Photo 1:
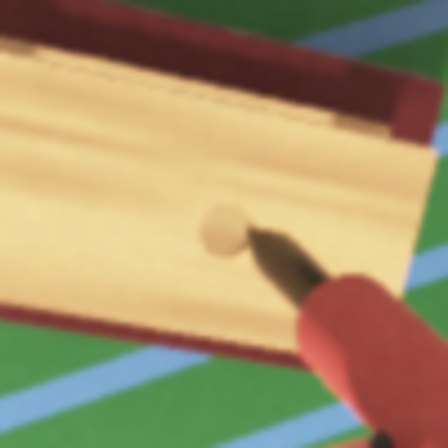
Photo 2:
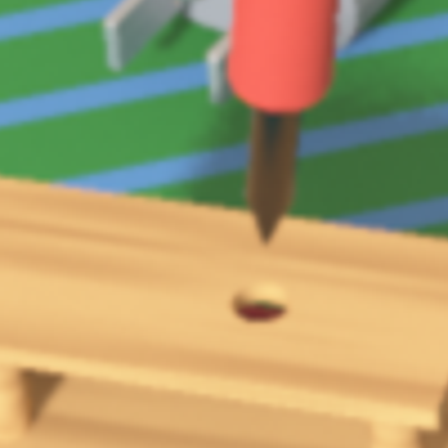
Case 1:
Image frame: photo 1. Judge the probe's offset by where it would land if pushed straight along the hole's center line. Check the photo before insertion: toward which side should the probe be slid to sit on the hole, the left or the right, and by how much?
The left, 0.8 mm

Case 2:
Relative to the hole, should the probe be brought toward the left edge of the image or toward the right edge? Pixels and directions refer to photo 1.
It should be brought toward the left edge.

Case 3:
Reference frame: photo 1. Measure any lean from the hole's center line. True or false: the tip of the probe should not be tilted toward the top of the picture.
True

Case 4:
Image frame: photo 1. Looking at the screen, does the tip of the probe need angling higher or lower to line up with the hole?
Lower

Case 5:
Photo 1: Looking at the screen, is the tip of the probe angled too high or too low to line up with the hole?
Too high

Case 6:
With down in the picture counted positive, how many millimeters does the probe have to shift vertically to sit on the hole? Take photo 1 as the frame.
1.5 mm

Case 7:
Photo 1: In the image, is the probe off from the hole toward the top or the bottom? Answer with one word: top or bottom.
top

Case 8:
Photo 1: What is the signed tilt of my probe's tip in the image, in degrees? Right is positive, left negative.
-6°
